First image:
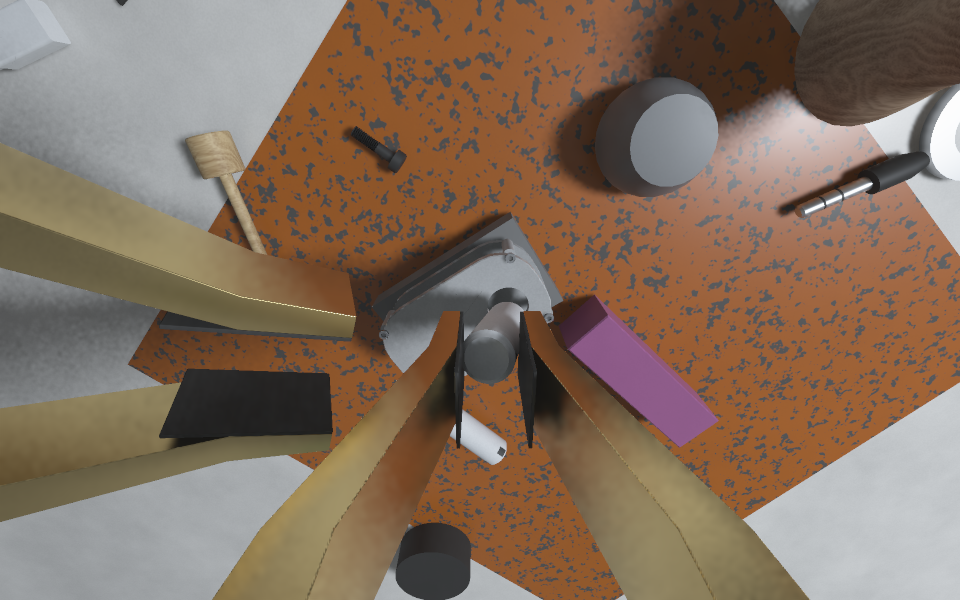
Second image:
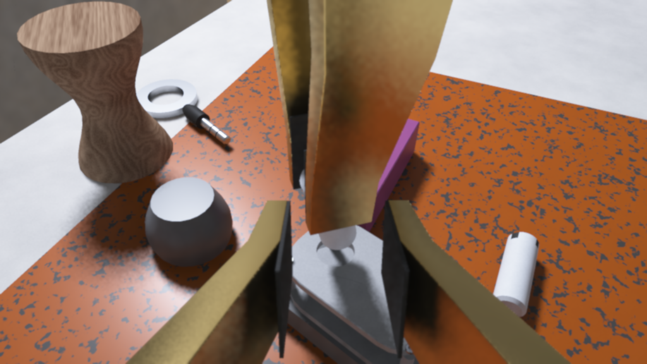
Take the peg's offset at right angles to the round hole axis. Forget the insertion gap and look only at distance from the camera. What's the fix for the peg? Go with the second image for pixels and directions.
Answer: Move it away from the camera.

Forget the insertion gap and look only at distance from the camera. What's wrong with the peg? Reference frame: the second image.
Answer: Too close to the camera.

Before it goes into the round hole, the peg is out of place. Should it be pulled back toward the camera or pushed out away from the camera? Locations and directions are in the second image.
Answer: Pushed out

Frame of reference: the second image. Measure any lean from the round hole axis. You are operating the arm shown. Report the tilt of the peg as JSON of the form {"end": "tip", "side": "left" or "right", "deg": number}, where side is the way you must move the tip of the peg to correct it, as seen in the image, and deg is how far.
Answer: {"end": "tip", "side": "left", "deg": 8}

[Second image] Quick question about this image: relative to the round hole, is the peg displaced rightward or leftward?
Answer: It's displaced rightward.

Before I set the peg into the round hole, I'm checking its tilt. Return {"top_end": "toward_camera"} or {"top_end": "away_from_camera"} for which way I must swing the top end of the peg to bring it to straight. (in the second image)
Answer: {"top_end": "away_from_camera"}

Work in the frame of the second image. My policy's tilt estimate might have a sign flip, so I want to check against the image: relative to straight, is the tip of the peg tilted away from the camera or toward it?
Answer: The tip is tilted away from the camera.
